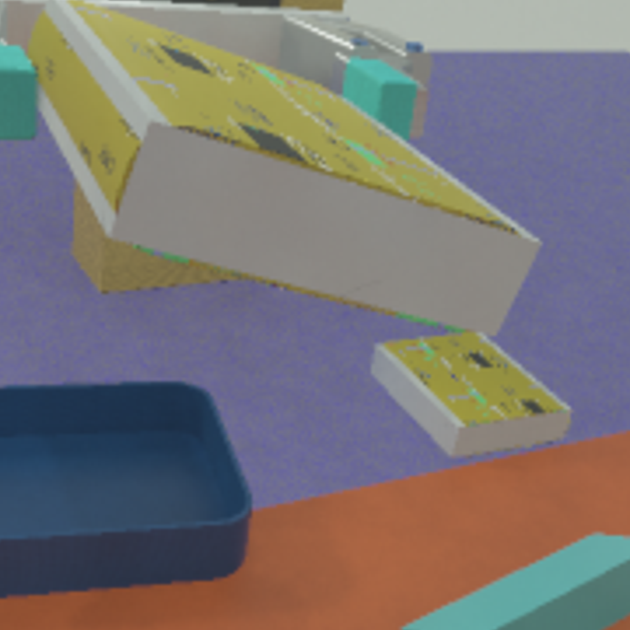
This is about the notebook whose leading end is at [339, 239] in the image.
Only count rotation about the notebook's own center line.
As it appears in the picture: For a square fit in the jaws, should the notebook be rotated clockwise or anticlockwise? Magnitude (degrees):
anticlockwise, 16.2°
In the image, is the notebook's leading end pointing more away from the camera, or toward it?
toward
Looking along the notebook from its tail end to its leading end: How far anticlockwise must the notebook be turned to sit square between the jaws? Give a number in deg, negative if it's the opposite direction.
-16.2
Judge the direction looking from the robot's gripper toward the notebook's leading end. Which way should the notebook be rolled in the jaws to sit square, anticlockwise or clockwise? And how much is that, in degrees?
clockwise, 16.2°
